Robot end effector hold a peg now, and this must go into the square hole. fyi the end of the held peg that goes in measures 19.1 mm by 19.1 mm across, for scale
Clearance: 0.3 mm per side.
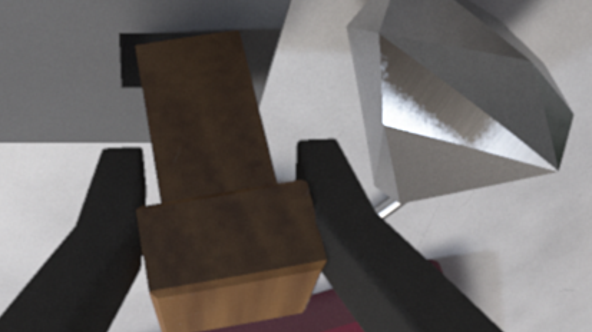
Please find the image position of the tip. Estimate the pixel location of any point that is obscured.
(189, 67)
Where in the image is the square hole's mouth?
(170, 62)
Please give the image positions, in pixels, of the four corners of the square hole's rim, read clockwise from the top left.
(118, 32), (226, 33), (216, 88), (121, 88)
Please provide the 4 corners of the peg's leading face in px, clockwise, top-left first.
(135, 45), (239, 29), (236, 87), (144, 101)
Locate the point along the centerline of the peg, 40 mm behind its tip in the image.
(228, 260)
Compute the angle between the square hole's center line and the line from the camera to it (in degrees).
57°
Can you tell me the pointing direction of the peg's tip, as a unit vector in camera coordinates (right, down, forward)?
[-0.17, -0.89, 0.43]
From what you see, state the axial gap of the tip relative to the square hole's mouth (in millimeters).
2 mm
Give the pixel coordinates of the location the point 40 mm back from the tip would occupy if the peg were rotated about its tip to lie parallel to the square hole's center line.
(195, 267)
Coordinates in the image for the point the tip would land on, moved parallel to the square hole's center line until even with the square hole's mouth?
(189, 59)
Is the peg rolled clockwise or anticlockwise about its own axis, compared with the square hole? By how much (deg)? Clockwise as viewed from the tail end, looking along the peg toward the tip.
anticlockwise, 5°
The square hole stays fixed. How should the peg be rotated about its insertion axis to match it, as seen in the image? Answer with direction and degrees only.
clockwise 5 degrees
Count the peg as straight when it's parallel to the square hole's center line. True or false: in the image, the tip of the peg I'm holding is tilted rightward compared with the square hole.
False
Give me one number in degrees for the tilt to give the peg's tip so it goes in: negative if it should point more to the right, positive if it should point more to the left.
-8°
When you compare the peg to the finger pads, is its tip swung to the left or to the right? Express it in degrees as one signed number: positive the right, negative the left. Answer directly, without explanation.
-8
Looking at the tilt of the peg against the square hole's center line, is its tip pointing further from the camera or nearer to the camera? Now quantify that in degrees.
further, 3°
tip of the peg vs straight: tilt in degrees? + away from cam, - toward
+3°
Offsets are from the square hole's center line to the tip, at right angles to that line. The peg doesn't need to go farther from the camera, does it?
Yes, it does.
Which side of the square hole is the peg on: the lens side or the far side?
the lens side
